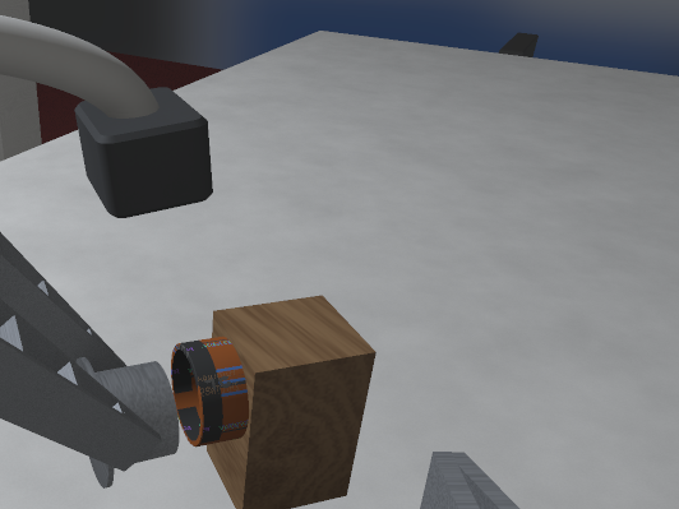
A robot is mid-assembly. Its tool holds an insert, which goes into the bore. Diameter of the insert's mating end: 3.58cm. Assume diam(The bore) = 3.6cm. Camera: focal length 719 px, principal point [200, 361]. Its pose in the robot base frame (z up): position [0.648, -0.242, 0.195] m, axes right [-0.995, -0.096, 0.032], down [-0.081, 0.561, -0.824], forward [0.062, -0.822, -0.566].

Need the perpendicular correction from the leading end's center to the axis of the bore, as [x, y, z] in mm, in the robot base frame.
[2.4, -5.4, -0.7]
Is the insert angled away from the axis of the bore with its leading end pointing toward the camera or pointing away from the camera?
away
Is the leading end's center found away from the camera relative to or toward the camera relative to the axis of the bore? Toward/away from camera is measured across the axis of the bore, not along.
toward
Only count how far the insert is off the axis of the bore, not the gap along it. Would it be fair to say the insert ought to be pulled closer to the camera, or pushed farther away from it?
pushed
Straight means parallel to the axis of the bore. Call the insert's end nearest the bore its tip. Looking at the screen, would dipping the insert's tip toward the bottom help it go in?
Yes
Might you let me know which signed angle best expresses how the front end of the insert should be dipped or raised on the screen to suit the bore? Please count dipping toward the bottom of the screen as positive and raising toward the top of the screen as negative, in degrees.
+2°
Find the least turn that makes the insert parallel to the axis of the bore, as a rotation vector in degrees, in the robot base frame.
[0, 0, -3]
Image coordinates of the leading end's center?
[163, 407]
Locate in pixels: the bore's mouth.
[185, 395]
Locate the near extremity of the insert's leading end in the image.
[176, 405]
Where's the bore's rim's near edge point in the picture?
[197, 392]
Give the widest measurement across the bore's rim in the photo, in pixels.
93 px
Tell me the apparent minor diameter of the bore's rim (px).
23 px
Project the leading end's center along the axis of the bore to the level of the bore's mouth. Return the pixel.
[190, 402]
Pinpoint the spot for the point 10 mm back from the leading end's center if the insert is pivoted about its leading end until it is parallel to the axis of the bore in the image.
[137, 412]
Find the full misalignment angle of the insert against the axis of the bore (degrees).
3 deg
